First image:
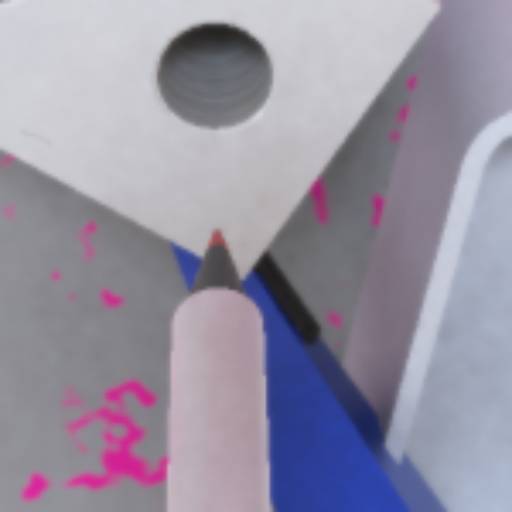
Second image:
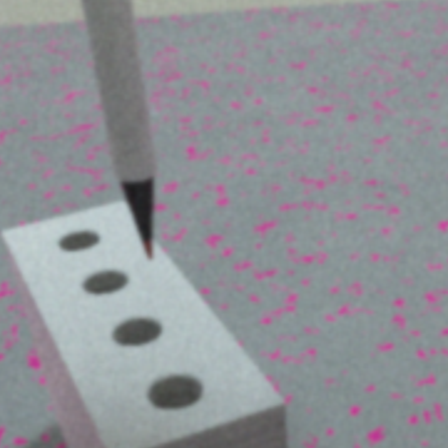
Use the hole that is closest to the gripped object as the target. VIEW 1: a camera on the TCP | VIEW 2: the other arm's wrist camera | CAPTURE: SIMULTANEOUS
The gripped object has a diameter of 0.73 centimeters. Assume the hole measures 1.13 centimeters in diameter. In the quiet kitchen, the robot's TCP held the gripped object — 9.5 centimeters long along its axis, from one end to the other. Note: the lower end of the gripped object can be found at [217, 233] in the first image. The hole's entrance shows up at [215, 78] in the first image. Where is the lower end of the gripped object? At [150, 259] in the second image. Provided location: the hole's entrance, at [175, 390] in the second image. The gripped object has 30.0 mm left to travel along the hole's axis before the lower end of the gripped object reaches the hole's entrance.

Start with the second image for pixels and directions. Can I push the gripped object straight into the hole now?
Yes. It's lined up and straight, so slide it straight in.
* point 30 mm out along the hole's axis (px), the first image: [216, 223]
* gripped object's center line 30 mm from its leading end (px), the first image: [218, 425]
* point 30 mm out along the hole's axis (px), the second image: [153, 257]
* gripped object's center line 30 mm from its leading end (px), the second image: [120, 83]
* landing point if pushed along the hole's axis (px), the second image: [172, 393]
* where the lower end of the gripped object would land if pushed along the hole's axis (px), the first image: [215, 87]
